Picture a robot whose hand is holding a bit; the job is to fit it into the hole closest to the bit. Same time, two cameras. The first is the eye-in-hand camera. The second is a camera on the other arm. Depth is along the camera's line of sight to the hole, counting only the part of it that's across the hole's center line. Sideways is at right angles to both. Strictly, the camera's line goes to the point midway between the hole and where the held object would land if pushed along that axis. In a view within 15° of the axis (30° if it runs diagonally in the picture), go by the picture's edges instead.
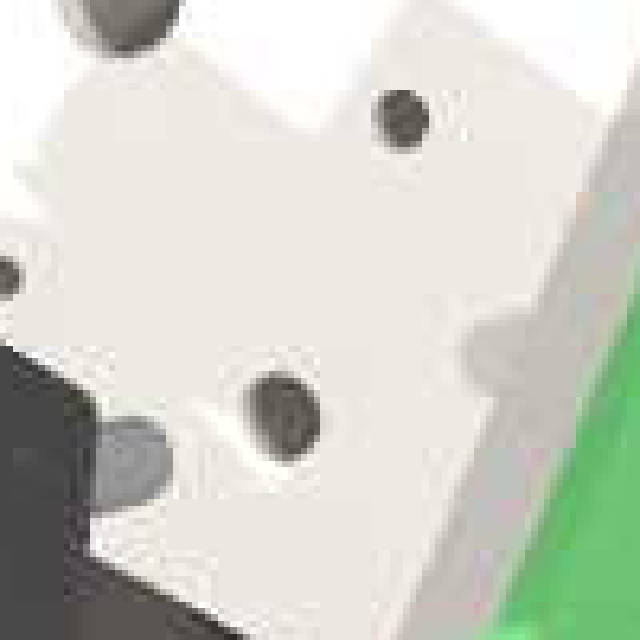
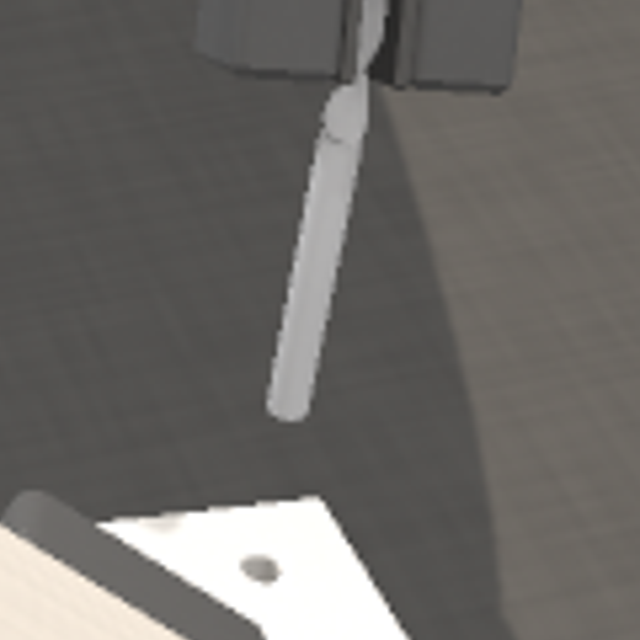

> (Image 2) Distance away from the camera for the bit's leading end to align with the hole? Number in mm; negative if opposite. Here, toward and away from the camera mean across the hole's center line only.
0

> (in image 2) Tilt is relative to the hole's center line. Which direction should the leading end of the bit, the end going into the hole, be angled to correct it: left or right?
left

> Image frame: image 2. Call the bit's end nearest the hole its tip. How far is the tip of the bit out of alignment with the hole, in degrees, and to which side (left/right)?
2 degrees, right

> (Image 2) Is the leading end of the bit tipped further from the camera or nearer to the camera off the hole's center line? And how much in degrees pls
1 deg further

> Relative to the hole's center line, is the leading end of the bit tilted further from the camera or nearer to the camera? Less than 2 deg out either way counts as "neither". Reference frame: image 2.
neither

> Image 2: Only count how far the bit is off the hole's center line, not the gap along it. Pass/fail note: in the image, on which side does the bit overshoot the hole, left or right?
Left
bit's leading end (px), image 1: x=136, y=459
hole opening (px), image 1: x=278, y=418
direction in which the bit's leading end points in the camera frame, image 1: [0.35, -0.03, 0.93]
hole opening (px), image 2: x=262, y=568
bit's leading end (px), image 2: x=286, y=410
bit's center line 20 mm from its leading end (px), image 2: x=325, y=215
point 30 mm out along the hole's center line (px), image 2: x=328, y=292
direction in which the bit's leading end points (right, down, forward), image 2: [-0.13, 0.71, 0.69]
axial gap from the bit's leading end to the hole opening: 18 mm
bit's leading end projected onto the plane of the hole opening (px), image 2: x=249, y=566
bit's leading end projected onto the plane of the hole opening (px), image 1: x=295, y=400
